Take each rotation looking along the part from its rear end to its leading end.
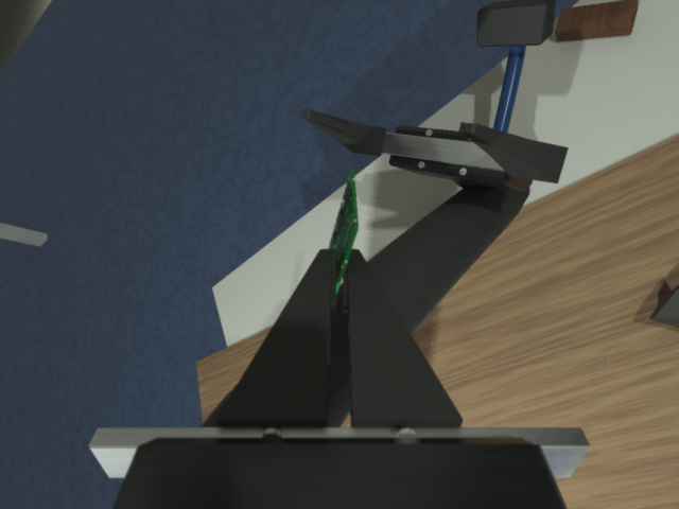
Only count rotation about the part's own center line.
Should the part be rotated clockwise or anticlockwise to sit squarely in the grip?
anticlockwise
